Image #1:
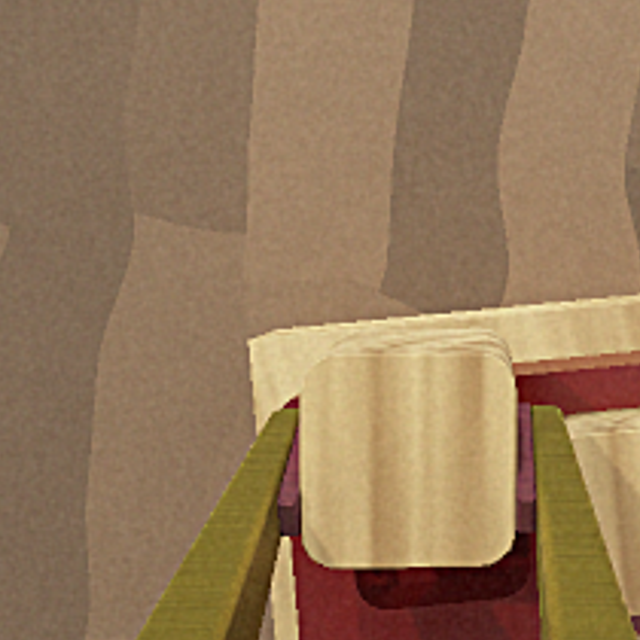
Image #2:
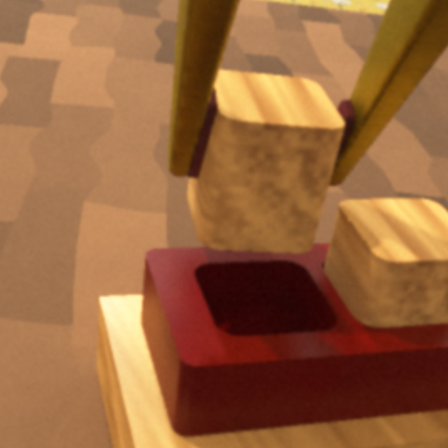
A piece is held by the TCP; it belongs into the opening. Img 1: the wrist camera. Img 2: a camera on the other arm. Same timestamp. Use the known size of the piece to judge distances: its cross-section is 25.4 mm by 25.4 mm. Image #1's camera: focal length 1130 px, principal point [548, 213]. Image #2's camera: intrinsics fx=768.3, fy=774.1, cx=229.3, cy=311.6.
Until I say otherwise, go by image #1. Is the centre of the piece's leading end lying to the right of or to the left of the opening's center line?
left
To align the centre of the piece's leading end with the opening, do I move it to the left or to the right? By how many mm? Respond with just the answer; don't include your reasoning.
2 mm right
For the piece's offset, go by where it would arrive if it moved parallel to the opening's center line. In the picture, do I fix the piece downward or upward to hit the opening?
Fix it downward in the picture.
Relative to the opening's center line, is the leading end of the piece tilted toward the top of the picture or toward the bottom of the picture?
up
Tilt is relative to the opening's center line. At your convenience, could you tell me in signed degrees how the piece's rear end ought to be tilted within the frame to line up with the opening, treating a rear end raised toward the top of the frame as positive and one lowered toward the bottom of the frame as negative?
+2°
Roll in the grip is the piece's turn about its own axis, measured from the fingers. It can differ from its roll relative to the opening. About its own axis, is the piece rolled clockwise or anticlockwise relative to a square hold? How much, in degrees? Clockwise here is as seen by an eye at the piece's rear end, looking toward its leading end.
0 degrees
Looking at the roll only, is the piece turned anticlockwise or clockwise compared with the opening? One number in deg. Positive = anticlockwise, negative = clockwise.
-5
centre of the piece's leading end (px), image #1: [422, 416]
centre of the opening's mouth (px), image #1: [438, 516]
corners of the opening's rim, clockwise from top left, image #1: [342, 437], [517, 419], [533, 595], [358, 613]
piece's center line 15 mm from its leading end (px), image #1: [416, 438]
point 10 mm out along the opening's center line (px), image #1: [433, 533]
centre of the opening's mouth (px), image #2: [264, 295]
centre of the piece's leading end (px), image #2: [248, 220]
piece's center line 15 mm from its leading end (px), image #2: [260, 158]
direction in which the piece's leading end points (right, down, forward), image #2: [-0.16, 0.79, 0.59]
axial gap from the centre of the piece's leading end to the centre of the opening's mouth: 9 mm
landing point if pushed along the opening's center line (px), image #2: [242, 253]
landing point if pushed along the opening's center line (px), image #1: [427, 407]
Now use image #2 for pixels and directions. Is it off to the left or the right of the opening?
left
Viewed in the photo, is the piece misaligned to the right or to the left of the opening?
Left
